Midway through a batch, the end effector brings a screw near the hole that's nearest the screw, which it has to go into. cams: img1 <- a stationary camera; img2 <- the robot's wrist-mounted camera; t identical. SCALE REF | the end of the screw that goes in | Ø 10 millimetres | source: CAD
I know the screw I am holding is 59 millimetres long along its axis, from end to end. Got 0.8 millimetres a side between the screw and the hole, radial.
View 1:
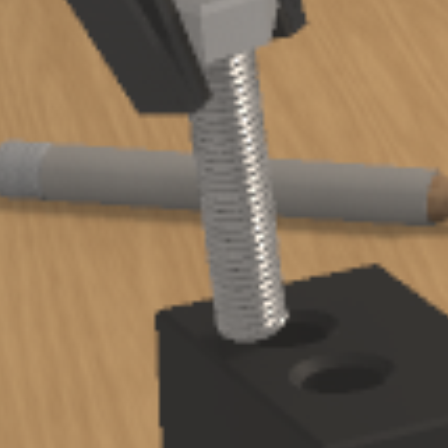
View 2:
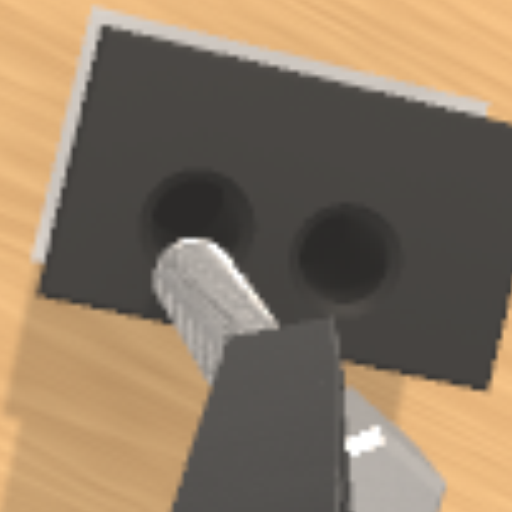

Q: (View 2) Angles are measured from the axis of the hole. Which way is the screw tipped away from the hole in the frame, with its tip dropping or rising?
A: rising
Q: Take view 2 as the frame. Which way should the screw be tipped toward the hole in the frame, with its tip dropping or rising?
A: dropping
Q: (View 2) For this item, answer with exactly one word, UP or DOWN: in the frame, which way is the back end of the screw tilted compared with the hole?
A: DOWN
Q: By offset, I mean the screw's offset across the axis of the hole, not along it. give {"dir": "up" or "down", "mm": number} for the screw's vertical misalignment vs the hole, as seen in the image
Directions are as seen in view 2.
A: {"dir": "down", "mm": 5.4}
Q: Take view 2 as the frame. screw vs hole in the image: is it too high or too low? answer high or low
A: low
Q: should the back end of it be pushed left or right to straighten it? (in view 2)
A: left
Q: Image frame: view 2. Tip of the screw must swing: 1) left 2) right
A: 2
